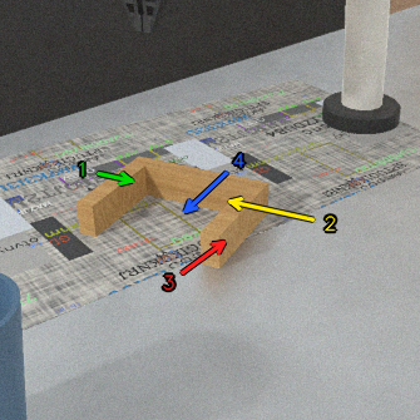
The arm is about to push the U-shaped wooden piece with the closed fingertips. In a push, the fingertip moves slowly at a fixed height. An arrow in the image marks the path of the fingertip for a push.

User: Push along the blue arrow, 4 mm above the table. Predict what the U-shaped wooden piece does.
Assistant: It slides along with almost no turn.
